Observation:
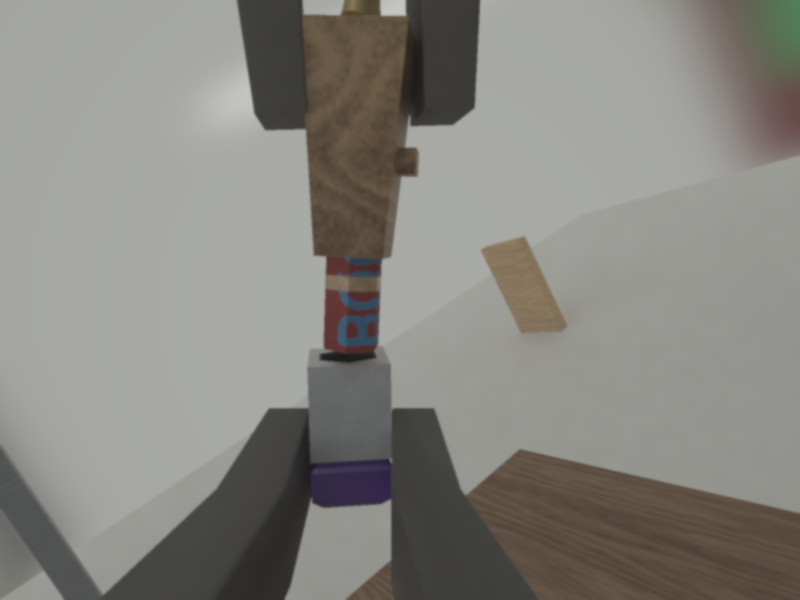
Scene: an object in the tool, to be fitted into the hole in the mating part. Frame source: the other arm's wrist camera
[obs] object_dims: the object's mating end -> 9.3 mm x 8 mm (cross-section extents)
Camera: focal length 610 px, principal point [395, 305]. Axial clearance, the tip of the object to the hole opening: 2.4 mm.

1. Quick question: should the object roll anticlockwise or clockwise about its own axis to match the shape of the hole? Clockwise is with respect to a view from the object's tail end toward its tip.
Anticlockwise
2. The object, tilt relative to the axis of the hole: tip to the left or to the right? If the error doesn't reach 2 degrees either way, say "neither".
Left
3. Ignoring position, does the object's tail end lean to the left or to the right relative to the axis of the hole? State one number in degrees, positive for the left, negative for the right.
-4
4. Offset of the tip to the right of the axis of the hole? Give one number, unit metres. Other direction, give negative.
0.001
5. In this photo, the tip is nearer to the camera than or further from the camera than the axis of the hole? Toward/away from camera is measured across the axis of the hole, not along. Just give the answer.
Nearer
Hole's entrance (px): [347, 355]
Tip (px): [351, 348]
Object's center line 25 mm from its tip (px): [357, 188]
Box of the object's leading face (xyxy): [325, 343, 376, 353]
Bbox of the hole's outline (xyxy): [322, 350, 373, 361]
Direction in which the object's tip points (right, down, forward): [-0.04, 0.99, 0.11]
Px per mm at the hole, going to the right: 6.0
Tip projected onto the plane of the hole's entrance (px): [351, 362]
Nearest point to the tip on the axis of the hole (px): [347, 342]
